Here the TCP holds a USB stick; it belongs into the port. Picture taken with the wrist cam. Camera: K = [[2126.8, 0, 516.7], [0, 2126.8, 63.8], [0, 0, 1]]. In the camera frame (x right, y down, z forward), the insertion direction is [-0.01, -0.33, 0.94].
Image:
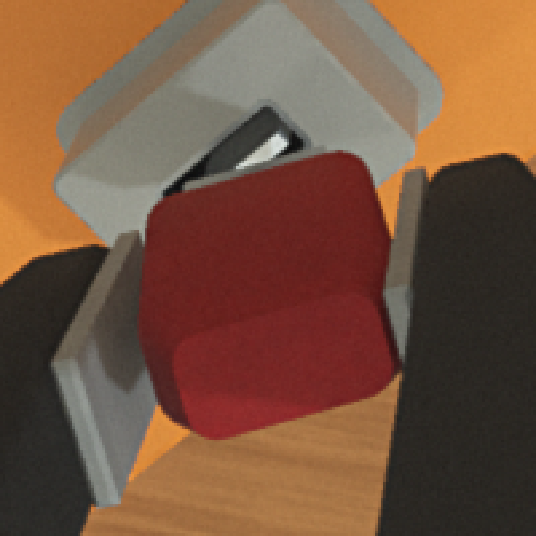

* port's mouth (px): x=233, y=169
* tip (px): x=262, y=188
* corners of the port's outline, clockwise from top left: x=159, y=193, x=267, y=103, x=307, y=144, x=199, y=234
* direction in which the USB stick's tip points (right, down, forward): [-0.15, -0.20, 0.97]
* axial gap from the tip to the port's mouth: 5 mm
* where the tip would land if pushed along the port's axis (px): x=268, y=164
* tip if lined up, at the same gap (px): x=225, y=193
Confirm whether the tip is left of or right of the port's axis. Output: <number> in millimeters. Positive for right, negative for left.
+3
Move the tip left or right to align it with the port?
left
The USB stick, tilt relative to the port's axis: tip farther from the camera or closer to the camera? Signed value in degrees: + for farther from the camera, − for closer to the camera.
+9.4
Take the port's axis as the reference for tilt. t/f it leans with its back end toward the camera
true
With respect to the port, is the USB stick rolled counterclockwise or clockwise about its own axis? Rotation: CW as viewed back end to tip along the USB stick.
clockwise
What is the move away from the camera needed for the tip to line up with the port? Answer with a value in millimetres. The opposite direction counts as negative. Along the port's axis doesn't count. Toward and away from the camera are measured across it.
+1
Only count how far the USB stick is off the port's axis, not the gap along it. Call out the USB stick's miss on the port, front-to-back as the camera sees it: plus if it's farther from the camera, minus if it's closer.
-1 mm
